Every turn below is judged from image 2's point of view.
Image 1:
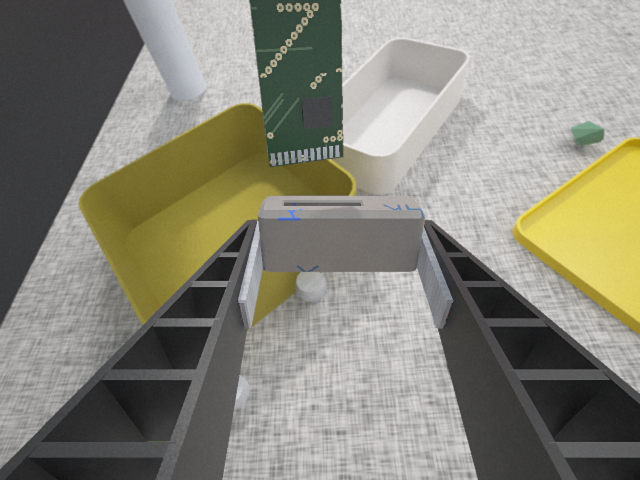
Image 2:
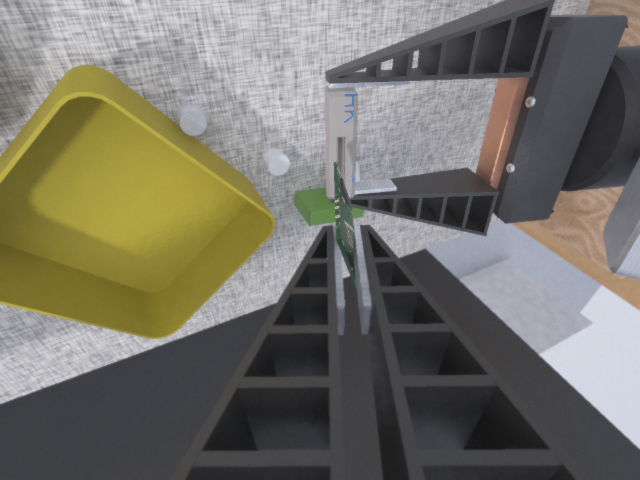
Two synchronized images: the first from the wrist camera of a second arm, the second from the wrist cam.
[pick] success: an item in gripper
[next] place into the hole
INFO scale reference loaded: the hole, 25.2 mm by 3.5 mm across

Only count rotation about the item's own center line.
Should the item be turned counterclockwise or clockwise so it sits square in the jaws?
clockwise
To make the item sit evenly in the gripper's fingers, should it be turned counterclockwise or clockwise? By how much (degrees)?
18° clockwise
